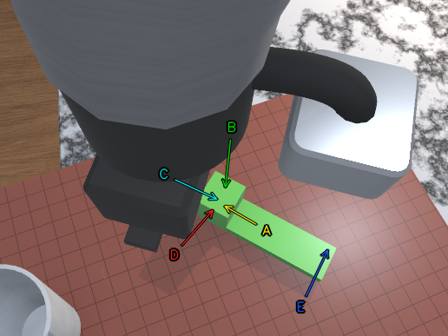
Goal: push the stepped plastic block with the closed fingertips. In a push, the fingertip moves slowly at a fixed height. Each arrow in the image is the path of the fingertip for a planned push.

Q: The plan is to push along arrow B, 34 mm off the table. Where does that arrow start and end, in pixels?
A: From [230, 139] to [225, 186]

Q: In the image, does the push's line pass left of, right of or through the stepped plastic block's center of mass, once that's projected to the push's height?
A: Left of it

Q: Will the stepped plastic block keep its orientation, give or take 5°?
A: No.
